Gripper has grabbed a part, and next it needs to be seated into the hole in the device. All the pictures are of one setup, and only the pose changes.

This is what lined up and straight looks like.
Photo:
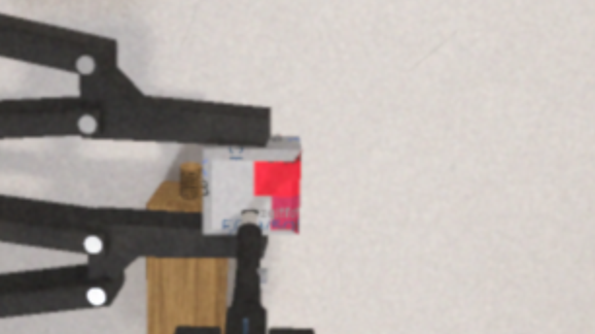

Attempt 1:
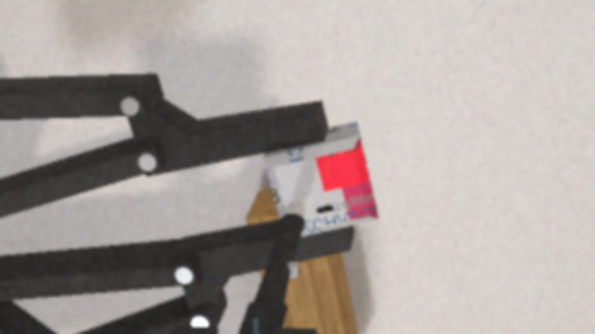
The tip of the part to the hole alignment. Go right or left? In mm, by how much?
6.6 mm right
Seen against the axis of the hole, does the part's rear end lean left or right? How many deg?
5° left
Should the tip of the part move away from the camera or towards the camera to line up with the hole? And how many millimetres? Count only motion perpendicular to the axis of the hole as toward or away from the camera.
1.8 mm away
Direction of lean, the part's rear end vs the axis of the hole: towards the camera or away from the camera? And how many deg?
1° away
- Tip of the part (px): (298, 202)
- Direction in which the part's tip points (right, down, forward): [0.15, -0.37, 0.92]

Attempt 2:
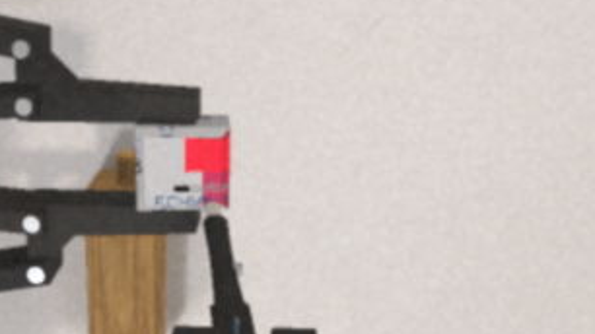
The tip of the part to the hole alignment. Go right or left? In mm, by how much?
7.6 mm left
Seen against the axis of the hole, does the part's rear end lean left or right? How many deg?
2° right
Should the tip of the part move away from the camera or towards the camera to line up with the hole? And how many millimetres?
0.7 mm towards
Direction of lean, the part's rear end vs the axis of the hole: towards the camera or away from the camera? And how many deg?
2° away
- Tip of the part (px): (212, 203)
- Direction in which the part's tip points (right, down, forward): [-0.11, -0.36, 0.93]

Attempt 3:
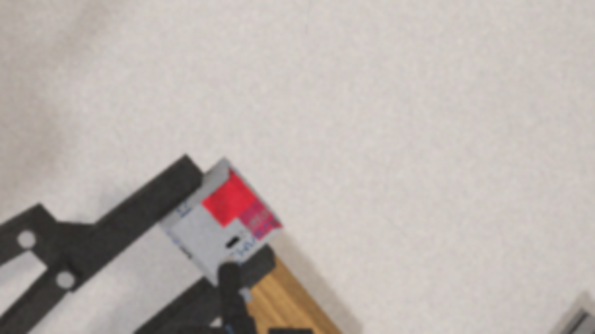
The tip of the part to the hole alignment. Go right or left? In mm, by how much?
2.5 mm right
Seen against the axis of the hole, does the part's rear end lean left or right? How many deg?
1° left
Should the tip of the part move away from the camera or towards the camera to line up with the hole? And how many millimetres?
1.3 mm towards
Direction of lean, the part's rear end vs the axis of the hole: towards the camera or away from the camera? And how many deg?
3° towards
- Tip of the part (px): (226, 257)
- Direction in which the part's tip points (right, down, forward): [-0.07, -0.18, 0.98]

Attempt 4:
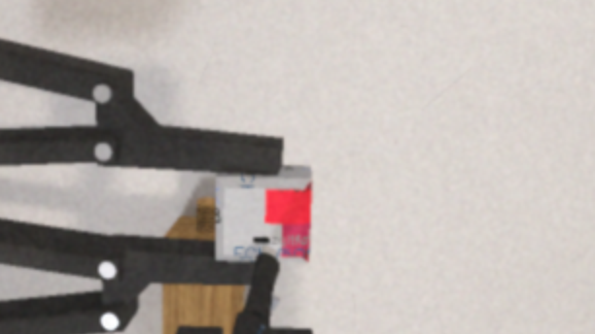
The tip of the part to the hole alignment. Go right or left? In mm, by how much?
2.4 mm left
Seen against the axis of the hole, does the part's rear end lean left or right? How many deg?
2° left
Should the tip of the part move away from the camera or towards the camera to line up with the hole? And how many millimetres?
1.3 mm towards
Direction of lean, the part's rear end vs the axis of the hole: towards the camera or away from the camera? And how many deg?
4° towards
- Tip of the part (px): (270, 248)
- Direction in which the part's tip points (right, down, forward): [0.06, -0.21, 0.98]

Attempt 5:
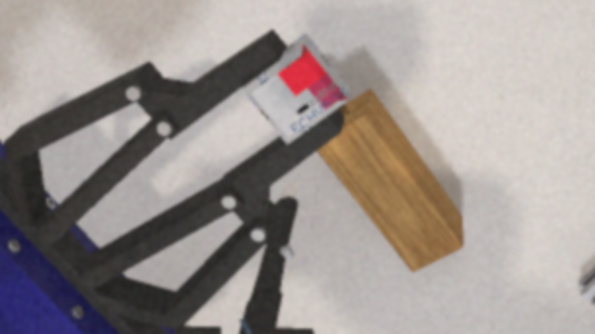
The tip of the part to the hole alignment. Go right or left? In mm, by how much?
1.1 mm left
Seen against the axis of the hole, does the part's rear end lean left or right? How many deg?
1° left
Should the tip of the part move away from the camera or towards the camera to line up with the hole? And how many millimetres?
0.4 mm towards
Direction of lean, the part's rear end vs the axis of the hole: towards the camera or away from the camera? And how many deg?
1° away
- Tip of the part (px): (291, 183)
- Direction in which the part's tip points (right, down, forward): [0.13, -0.43, 0.89]
